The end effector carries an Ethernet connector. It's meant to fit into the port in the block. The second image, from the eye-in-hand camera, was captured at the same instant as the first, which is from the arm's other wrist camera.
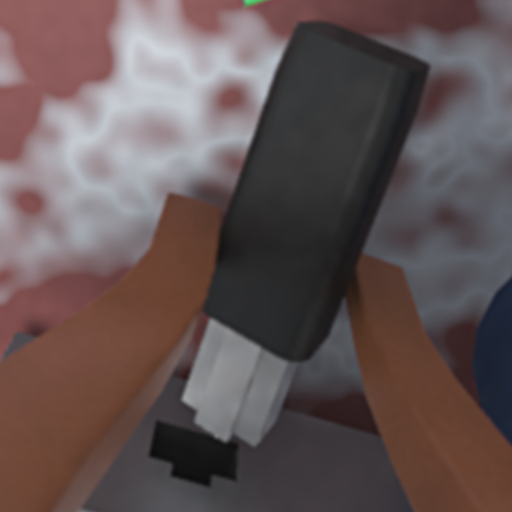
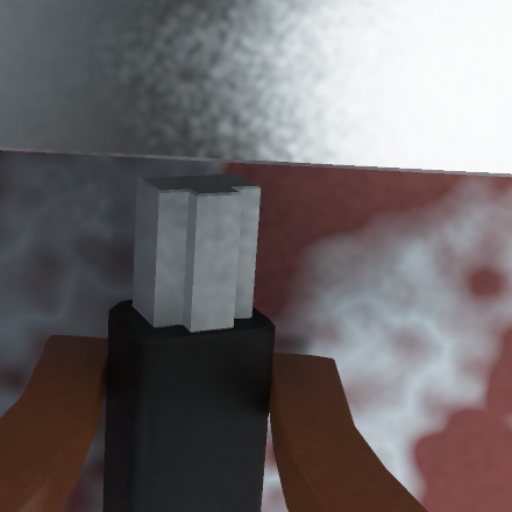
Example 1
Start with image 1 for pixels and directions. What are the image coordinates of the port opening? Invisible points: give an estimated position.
(195, 449)
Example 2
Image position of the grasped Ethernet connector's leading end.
(228, 412)
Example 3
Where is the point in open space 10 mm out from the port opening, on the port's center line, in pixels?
(217, 389)
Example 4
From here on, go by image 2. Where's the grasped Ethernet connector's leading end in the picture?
(198, 181)
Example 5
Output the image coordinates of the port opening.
(229, 138)
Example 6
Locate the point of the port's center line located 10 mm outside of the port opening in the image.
(223, 231)
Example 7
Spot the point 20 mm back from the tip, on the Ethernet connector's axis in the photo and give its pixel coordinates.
(189, 355)
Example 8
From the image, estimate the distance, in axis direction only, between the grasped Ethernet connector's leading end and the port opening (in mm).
5.2
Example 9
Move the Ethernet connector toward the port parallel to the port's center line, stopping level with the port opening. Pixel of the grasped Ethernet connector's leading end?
(201, 133)
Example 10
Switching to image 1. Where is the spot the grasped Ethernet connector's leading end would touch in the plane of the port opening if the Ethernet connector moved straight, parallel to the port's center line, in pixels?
(217, 443)
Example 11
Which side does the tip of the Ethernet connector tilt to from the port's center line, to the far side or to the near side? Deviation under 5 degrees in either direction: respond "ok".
ok
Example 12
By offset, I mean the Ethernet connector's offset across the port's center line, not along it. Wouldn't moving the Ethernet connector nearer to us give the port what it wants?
Yes
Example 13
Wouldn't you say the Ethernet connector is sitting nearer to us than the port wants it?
No
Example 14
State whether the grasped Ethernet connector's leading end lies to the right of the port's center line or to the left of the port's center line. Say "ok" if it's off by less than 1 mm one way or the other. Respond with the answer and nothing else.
Right
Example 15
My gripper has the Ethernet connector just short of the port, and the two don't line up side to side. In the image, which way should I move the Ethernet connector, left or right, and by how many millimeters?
Left, 2.5 mm
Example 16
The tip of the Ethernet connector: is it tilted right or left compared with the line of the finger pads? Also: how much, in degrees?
1.0 degrees right
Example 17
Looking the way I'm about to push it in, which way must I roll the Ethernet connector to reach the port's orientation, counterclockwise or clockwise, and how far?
Counterclockwise, 24.9°.
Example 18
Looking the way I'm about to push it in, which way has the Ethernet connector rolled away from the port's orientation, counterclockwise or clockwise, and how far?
Clockwise, 24.9°.
